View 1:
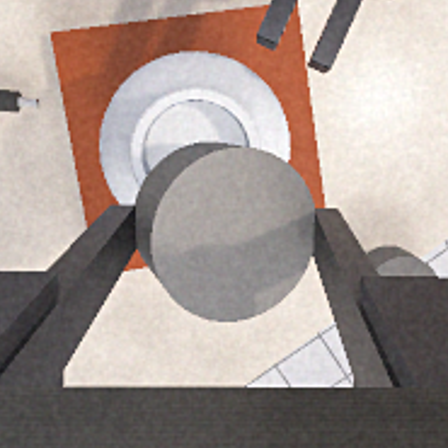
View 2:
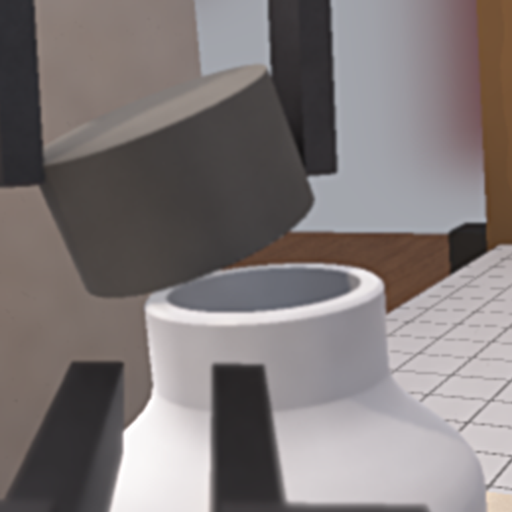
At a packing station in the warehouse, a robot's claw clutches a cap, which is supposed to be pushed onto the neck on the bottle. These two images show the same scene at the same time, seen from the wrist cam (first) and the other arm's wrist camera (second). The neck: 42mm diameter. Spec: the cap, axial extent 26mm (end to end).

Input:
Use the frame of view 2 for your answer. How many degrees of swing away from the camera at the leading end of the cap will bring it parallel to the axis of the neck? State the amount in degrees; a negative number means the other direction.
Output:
-6.4
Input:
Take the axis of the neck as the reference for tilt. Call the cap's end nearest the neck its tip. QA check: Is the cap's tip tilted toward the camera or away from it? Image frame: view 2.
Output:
The tip is tilted 6.4° away from the camera.
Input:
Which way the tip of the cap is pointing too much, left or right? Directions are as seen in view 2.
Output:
It points too much to the right.
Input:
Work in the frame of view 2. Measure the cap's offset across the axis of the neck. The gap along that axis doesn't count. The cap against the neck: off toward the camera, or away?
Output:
away
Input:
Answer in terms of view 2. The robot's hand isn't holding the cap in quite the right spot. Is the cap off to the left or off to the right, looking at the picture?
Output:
It's off to the left.
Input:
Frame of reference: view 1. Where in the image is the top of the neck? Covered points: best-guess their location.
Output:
(196, 154)
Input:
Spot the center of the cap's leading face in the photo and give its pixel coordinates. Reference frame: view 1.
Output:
(208, 216)
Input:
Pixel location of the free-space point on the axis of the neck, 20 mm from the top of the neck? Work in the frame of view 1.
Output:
(196, 159)
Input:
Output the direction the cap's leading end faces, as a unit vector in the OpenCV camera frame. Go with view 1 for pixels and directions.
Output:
[-0.41, -0.10, 0.91]
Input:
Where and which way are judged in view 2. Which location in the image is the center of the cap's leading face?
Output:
(199, 240)
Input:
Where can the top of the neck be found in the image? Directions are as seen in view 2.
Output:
(263, 288)
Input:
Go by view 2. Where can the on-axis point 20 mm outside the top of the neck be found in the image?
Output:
(253, 175)
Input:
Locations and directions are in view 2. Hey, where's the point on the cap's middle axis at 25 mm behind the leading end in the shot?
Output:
(149, 117)
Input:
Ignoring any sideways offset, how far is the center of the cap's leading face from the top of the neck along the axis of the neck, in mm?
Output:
7 mm
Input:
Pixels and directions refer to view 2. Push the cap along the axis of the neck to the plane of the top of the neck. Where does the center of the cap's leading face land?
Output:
(202, 275)
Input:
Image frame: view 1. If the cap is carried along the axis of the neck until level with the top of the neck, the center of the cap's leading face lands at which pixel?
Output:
(208, 212)
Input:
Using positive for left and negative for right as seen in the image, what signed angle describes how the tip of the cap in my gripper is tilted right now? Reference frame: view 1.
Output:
17.0°
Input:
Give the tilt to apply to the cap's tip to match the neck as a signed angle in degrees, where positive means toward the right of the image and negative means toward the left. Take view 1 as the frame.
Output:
+17.0°
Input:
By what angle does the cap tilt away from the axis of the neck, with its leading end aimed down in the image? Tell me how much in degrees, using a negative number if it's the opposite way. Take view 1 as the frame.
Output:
-0.7
